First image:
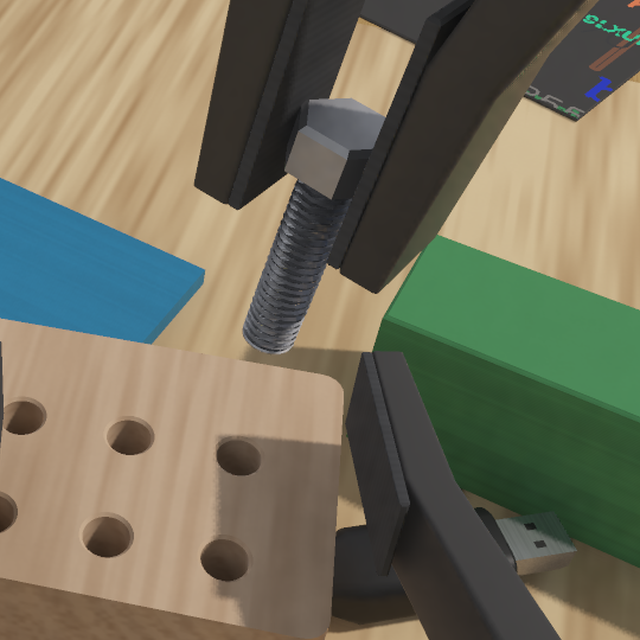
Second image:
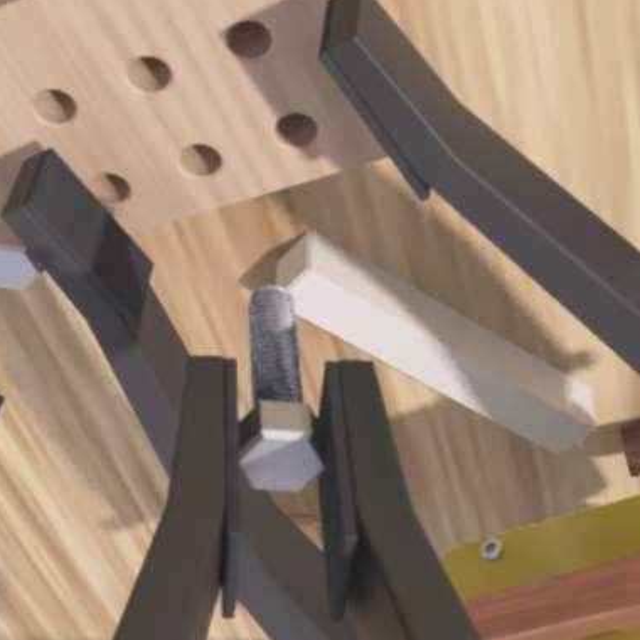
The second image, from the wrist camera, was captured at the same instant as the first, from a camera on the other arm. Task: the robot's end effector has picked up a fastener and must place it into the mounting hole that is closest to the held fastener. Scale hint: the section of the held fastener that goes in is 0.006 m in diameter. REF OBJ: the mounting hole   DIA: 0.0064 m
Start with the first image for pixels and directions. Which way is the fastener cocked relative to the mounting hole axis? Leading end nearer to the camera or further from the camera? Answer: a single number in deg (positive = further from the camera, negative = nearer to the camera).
-4
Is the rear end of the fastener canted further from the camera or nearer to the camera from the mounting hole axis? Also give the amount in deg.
further, 4°
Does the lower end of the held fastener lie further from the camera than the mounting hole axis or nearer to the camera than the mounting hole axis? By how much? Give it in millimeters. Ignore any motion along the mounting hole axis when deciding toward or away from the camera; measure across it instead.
further, 3 mm
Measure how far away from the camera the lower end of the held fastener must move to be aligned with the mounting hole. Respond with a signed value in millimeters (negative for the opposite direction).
-3
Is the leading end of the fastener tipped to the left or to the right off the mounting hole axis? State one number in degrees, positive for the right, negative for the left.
-7
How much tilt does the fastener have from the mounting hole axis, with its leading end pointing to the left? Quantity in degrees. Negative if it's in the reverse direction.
7
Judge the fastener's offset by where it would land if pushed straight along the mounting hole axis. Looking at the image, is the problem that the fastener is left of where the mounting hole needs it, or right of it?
It's left of it.
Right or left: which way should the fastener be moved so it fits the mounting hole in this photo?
right
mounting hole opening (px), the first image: (225, 557)
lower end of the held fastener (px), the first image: (267, 337)
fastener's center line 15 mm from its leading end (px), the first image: (308, 231)
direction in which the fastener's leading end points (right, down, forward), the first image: [-0.17, 0.73, 0.66]
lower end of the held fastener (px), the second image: (271, 302)
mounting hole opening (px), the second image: (296, 132)
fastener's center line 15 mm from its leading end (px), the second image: (276, 383)
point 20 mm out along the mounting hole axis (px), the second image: (290, 224)
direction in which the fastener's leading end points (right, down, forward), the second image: [0.02, -0.64, 0.77]
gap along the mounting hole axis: 38 mm
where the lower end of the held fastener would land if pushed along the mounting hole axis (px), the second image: (284, 115)
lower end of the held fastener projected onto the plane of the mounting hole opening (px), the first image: (225, 535)
